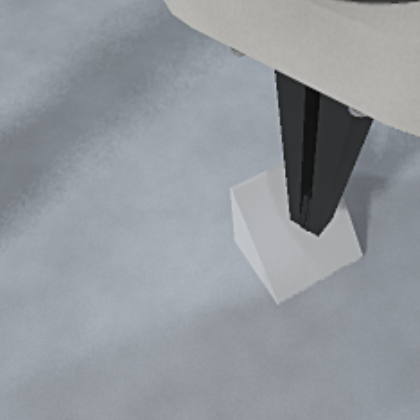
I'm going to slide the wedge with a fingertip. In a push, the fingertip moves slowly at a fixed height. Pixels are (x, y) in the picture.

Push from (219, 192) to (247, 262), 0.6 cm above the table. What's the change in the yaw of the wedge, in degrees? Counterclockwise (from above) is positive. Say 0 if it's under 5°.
41
